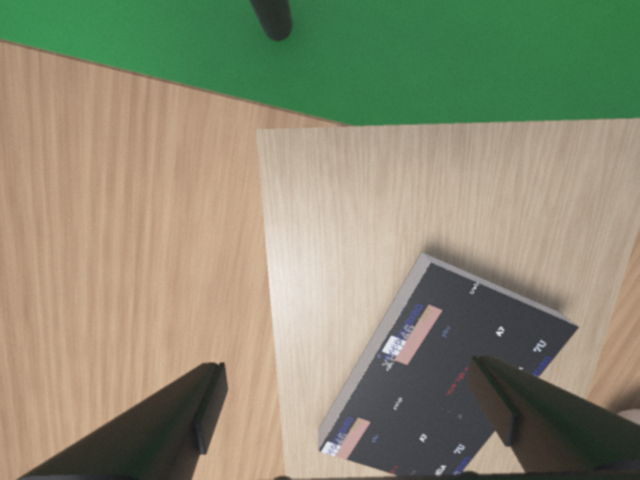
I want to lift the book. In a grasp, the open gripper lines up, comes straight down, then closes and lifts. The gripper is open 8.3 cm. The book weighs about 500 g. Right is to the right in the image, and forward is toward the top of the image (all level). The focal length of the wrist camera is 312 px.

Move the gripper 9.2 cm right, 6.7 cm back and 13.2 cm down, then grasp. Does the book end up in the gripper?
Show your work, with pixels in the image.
Open fingertips: (390, 323) and (491, 321)
Their height above the table: 1.3 cm
Way in: a finger hits the book at (392, 335).
Answer: No
